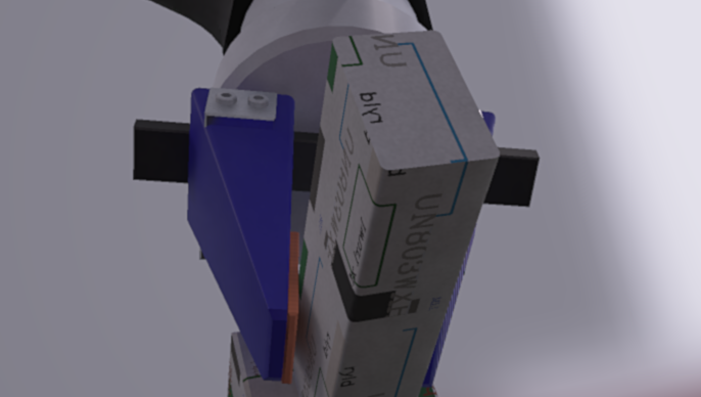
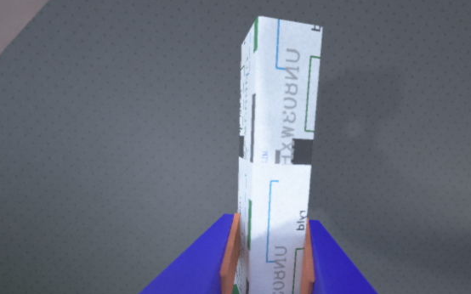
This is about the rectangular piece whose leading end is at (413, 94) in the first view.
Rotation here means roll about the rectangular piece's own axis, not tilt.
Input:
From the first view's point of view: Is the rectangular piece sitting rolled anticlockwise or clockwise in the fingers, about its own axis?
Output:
Anticlockwise
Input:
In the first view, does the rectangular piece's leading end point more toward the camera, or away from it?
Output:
Toward
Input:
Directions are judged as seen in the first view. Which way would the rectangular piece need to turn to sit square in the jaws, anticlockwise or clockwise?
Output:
Clockwise
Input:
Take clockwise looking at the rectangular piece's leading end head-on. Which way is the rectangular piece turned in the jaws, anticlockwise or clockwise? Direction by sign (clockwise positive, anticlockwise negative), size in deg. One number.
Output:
-15
